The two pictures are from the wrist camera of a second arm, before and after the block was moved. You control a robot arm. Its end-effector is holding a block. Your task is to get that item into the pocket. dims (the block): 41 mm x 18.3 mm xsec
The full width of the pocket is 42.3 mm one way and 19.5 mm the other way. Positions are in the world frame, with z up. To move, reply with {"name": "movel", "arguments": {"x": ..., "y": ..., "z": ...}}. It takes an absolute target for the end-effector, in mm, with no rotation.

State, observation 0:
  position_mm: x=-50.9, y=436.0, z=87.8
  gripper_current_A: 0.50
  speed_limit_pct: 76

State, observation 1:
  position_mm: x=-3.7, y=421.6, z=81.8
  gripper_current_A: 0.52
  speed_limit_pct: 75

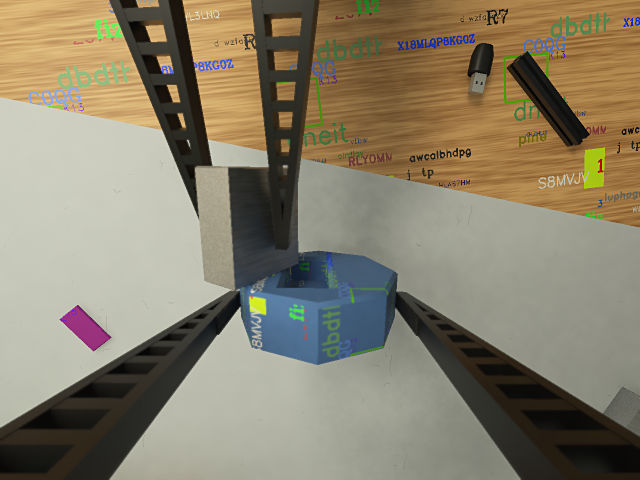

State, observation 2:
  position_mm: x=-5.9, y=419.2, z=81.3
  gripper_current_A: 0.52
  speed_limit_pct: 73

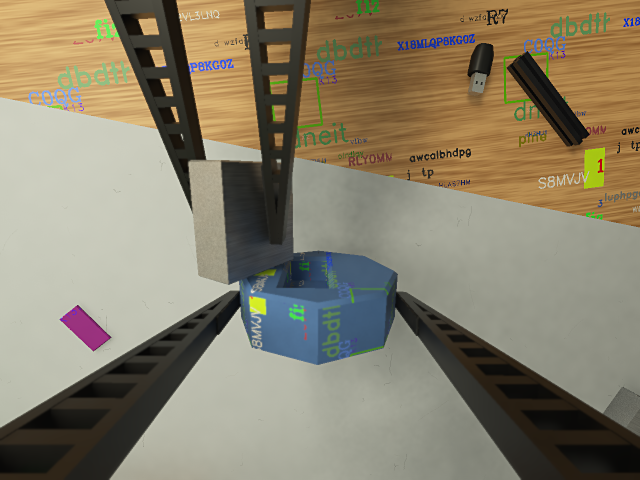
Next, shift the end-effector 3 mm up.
{"name": "movel", "arguments": {"x": -5.9, "y": 419.2, "z": 84.3}}
